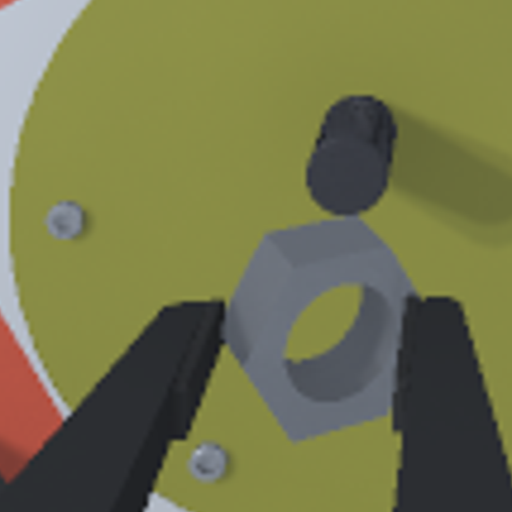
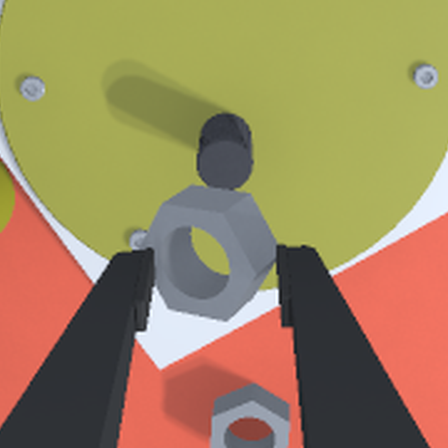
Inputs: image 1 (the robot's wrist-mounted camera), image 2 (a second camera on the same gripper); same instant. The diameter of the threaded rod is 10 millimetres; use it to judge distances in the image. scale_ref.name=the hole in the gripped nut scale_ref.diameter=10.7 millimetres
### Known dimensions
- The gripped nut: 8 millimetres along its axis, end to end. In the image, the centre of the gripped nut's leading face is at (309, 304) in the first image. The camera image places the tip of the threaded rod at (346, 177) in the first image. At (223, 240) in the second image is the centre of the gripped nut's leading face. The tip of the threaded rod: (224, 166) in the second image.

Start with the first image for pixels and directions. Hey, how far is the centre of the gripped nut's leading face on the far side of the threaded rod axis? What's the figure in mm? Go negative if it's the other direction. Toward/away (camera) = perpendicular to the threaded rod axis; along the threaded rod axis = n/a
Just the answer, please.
0
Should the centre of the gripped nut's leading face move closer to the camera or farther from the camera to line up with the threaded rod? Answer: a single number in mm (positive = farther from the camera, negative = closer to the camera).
0
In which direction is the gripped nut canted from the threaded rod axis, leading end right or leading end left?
Left
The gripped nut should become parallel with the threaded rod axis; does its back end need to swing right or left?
Left
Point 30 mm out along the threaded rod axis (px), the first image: (315, 290)
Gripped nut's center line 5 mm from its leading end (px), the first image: (327, 326)
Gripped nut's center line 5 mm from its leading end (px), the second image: (206, 253)
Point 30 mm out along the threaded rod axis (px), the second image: (222, 235)
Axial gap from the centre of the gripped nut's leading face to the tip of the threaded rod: 32 mm
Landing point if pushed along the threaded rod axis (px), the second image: (226, 164)
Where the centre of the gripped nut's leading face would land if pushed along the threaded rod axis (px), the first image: (344, 179)
